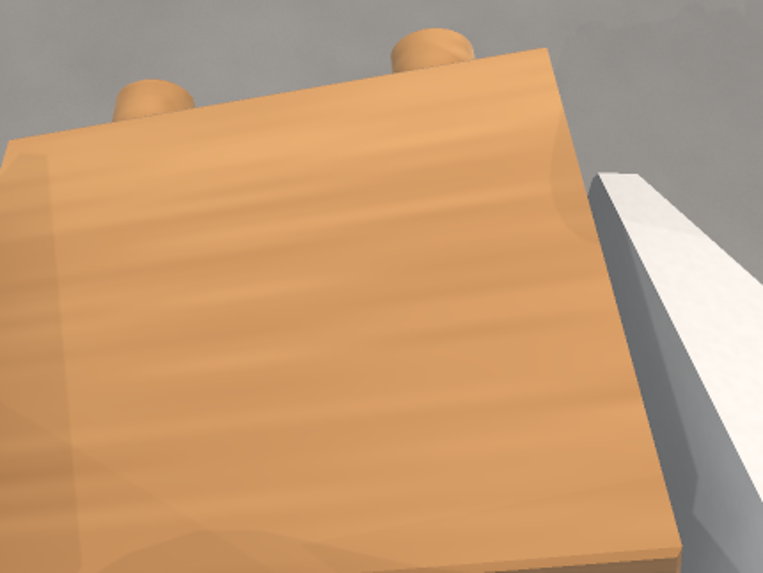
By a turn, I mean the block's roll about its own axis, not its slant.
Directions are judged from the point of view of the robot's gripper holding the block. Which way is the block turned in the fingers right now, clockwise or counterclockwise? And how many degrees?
counterclockwise, 16°

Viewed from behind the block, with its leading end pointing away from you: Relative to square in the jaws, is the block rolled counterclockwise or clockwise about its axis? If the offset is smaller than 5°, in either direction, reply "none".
counterclockwise

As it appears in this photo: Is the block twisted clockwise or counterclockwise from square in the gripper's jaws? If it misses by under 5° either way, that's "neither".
counterclockwise
